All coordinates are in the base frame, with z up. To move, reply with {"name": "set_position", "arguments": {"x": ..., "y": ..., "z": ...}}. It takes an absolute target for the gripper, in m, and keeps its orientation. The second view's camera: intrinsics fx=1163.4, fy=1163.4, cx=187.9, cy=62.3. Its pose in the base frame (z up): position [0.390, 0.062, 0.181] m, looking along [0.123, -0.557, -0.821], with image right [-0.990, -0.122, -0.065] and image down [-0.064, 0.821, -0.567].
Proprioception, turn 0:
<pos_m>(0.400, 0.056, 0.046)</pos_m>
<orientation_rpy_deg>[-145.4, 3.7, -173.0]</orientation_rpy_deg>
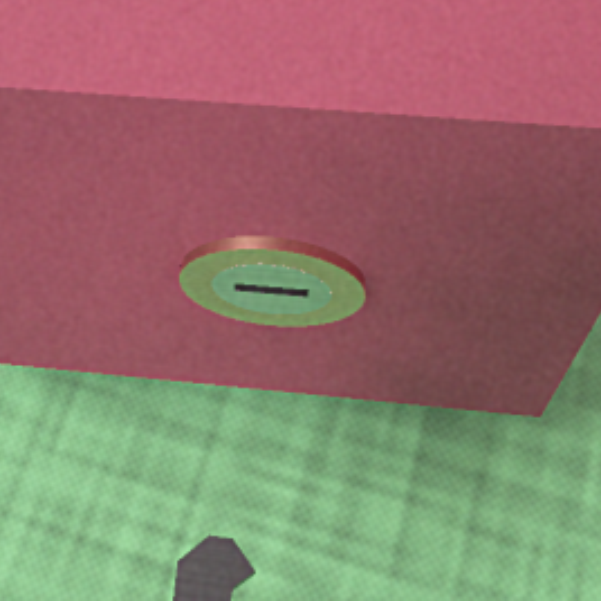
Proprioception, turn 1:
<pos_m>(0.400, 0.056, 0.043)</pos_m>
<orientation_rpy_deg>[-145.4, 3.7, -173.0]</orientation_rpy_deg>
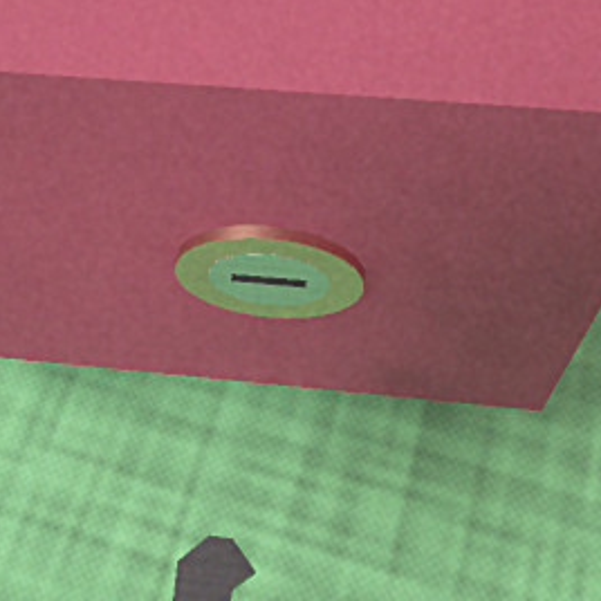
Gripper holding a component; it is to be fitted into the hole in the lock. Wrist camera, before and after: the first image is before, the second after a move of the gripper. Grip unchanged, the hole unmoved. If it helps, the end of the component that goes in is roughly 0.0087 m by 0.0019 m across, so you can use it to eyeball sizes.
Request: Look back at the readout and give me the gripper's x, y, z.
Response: (0.400, 0.056, 0.043)
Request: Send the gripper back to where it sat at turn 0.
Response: {"name": "set_position", "arguments": {"x": 0.400, "y": 0.056, "z": 0.046}}
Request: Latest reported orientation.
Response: [-145.4, 3.7, -173.0]
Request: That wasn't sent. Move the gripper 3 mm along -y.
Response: {"name": "set_position", "arguments": {"x": 0.400, "y": 0.053, "z": 0.043}}
